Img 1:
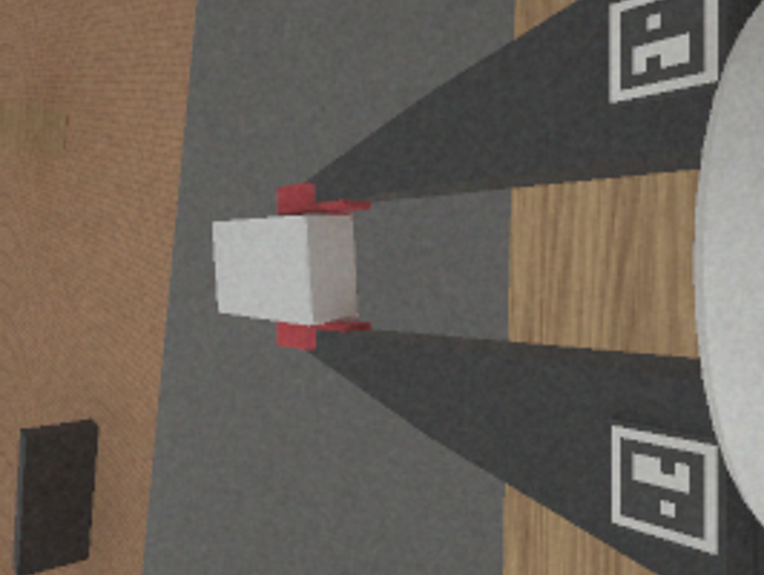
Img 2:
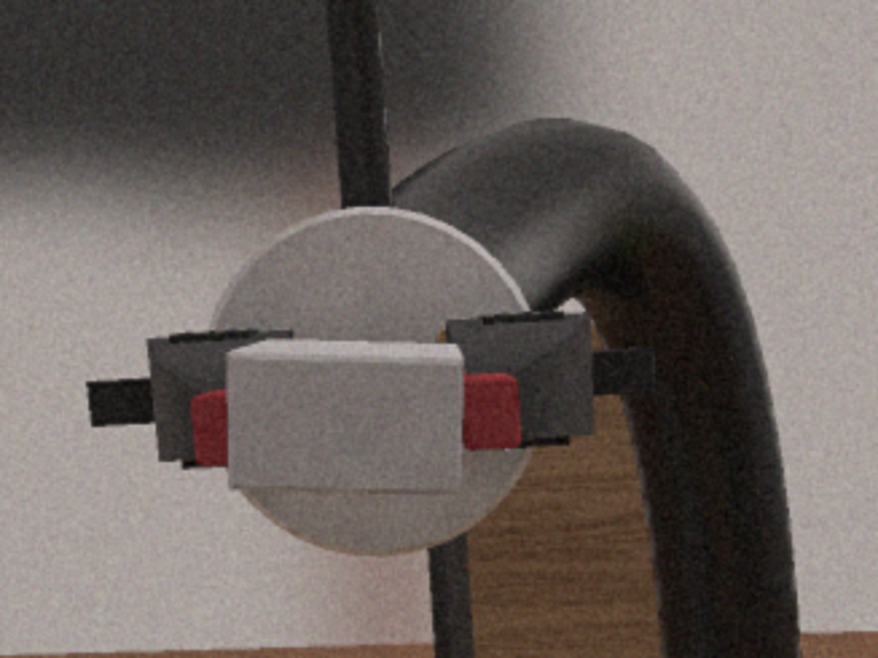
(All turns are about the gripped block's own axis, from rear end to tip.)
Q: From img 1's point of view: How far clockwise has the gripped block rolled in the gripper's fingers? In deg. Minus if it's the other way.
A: -4.9
